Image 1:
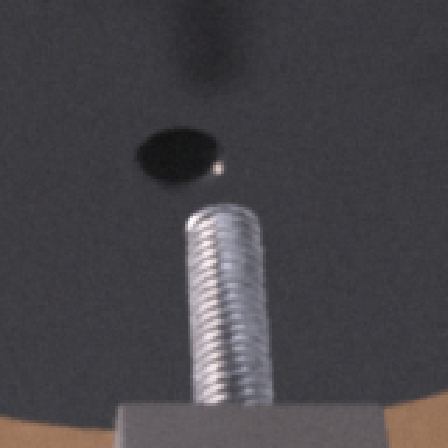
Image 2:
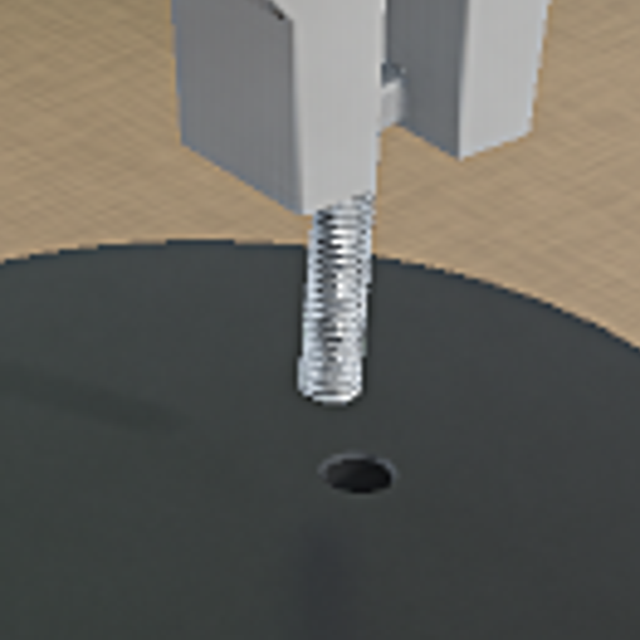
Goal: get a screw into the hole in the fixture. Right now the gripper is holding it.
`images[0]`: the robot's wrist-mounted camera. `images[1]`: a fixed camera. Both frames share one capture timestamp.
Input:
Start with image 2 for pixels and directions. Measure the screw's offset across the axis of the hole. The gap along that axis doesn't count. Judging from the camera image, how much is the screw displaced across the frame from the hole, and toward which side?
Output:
3 mm toward the left
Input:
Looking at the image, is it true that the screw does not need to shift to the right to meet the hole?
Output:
No
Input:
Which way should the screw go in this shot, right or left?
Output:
It should go right.
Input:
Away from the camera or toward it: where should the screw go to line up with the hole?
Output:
Toward it
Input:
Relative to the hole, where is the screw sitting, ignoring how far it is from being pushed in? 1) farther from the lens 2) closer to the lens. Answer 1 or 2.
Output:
1
